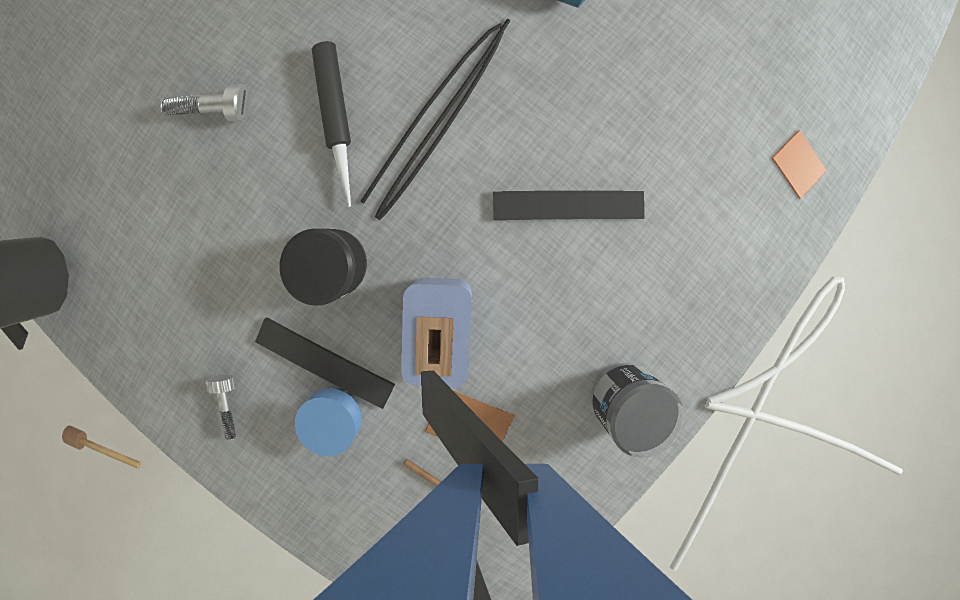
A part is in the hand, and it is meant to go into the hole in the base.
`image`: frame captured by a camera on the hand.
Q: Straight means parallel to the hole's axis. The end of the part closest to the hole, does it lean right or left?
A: It leans left.
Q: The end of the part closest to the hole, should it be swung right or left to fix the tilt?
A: It should be swung right.
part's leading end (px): (427, 392)
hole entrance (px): (434, 347)
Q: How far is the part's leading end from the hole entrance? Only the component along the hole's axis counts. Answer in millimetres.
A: Unclear from nearly end-on: probably 57 to 85 mm. A look from the side would settle it.
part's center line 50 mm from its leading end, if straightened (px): (414, 443)
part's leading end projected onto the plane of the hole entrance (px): (439, 347)
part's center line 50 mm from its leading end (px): (469, 444)
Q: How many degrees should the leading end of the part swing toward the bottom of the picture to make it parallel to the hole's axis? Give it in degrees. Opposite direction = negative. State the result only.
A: 1
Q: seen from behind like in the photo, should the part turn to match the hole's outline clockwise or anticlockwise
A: clockwise
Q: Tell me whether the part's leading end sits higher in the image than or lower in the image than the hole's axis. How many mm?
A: lower, 0.2 mm
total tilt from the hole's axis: 18 deg
